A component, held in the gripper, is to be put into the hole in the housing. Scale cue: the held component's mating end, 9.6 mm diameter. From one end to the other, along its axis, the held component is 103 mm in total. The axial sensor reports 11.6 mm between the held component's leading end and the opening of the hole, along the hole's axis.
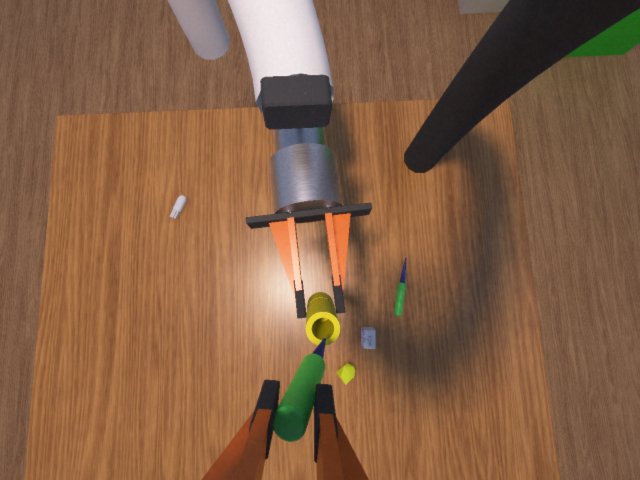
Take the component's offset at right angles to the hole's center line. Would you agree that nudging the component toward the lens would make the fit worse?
No

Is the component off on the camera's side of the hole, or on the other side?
the other side

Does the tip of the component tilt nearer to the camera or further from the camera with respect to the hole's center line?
Further

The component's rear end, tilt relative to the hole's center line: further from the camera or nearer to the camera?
Nearer

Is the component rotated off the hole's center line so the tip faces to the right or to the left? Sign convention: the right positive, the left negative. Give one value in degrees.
10

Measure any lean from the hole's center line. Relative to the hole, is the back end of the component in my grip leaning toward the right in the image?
No
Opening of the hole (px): (322, 328)
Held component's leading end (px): (324, 339)
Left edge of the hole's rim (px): (311, 330)
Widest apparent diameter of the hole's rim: 23 px
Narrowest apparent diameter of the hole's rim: 22 px
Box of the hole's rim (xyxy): [311, 317, 334, 340]
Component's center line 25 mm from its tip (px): (319, 351)
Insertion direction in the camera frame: [-0.03, -0.03, 1.00]
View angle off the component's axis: 19°
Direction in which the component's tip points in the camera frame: [0.15, 0.00, 0.99]
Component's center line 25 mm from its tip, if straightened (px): (326, 353)
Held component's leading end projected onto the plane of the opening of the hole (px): (323, 333)
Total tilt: 10°
